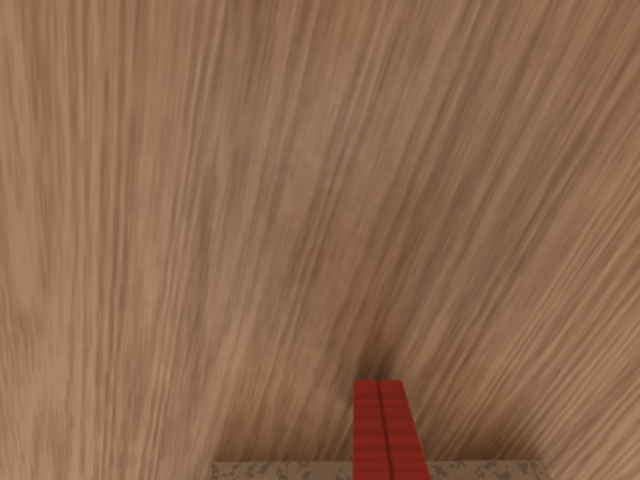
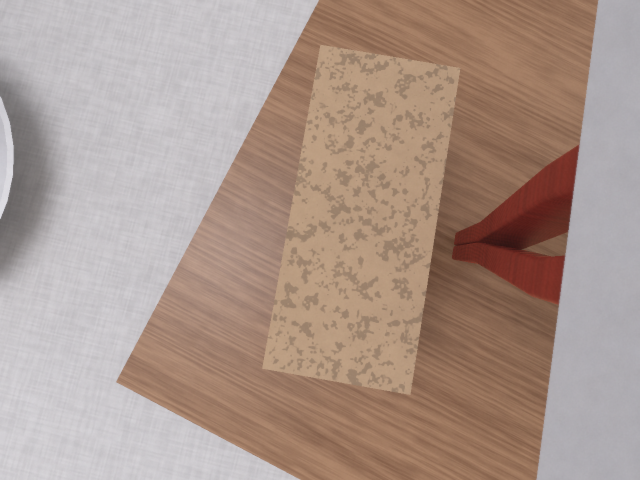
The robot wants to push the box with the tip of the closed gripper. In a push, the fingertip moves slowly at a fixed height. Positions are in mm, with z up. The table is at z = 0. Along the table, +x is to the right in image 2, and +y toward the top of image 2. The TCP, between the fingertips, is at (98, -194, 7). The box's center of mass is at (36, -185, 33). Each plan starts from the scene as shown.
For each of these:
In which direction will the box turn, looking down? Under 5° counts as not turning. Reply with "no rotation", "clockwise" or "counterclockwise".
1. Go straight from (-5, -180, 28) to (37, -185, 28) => no rotation
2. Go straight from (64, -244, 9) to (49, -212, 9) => clockwise
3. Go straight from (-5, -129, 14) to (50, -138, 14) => clockwise
